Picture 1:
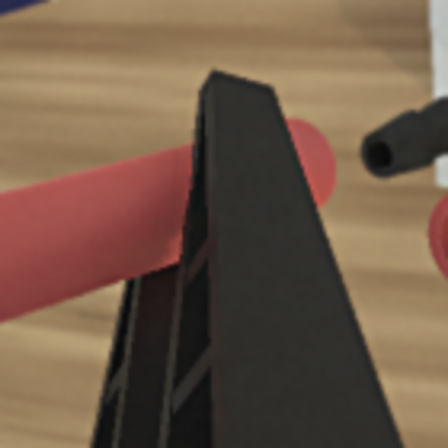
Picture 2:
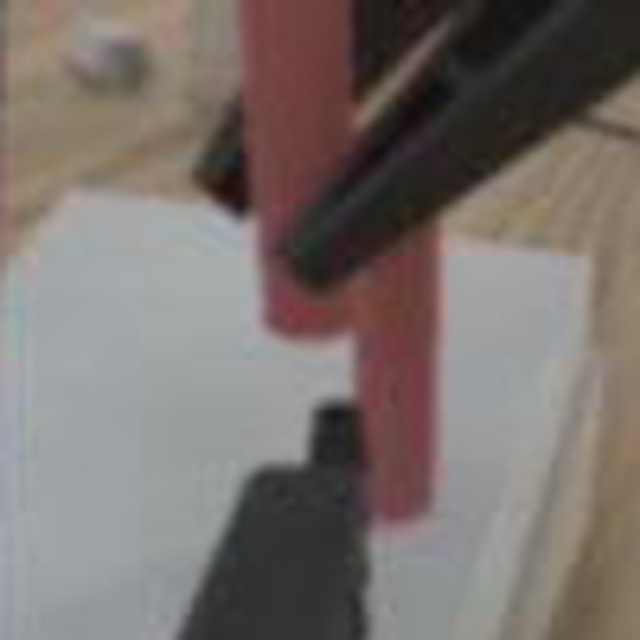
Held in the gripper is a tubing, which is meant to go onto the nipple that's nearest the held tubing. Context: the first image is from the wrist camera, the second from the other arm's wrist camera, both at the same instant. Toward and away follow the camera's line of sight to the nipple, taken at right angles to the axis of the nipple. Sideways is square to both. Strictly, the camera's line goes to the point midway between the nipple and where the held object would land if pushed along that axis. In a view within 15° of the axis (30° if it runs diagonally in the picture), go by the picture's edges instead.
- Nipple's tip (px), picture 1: (379, 155)
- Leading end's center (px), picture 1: (296, 165)
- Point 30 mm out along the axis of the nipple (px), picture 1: (164, 246)
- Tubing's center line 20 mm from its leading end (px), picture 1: (156, 210)
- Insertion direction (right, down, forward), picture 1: [0.64, -0.11, 0.76]
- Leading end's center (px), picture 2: (314, 320)
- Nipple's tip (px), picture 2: (337, 413)
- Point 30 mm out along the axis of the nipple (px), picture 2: (336, 116)
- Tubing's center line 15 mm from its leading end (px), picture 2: (303, 161)
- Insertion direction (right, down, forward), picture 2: [-0.02, 0.86, 0.51]
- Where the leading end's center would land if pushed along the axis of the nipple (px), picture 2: (316, 420)
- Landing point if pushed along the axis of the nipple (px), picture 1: (365, 137)

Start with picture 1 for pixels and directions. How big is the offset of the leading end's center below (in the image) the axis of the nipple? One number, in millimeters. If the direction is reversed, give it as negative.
-2

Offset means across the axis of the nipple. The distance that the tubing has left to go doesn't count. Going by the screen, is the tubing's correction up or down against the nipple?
The correction is down on the screen.

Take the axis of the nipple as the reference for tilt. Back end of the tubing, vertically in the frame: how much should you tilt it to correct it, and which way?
2.3°, down

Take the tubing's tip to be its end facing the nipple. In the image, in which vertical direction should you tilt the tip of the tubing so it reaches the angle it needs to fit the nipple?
Up

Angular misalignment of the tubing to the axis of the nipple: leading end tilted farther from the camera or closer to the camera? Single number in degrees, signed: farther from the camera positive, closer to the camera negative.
6.1

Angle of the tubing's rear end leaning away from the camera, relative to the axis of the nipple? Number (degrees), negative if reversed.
-6.1

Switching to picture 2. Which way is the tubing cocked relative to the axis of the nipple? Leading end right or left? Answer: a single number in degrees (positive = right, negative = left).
3.3
